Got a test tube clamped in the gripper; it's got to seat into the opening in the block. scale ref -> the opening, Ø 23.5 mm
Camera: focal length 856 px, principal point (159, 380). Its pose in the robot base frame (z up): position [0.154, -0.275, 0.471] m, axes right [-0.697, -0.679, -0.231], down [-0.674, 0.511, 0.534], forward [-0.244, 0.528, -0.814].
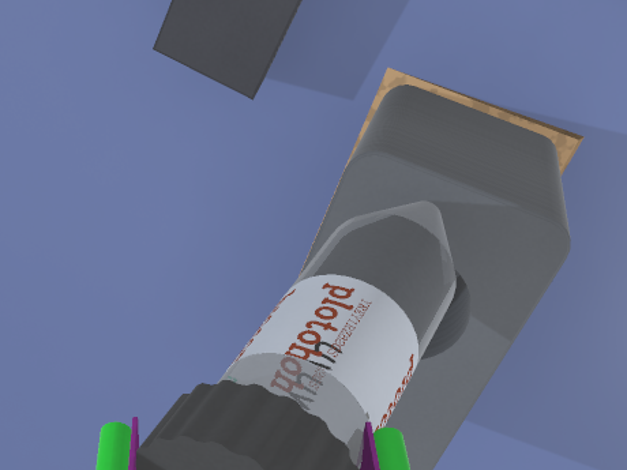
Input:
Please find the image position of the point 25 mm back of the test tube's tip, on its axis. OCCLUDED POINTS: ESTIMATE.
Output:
(377, 288)

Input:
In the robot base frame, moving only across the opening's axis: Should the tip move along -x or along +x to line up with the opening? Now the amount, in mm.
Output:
13 mm -x

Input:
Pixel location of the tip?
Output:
(425, 215)

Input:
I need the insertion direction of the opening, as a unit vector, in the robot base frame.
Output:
[-0.10, -0.05, -0.99]

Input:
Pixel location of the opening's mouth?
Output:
(406, 307)

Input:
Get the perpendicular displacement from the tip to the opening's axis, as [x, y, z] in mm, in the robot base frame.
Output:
[-13.1, 14.0, 0.5]

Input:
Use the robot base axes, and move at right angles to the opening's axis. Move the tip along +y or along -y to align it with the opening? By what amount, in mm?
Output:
14 mm +y

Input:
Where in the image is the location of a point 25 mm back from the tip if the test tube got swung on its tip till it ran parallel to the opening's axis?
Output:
(412, 268)

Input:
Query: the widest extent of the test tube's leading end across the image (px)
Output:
32

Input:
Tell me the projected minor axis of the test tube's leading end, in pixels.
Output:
27

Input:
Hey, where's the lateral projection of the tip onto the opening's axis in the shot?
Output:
(406, 309)

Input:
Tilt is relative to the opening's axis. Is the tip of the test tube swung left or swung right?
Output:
It's swung right.

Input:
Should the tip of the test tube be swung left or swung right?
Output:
It should be swung left.

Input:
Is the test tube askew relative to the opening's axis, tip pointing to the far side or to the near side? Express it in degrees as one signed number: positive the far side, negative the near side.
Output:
-12

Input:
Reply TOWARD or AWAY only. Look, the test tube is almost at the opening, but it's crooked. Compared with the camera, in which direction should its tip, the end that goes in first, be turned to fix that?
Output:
AWAY

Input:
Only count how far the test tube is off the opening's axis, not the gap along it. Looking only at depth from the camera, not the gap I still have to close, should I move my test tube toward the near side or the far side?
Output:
Toward the far side.

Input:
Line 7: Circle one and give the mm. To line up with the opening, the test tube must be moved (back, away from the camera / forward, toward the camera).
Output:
Back, away from the camera, 19 mm

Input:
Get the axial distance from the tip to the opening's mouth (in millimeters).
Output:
1
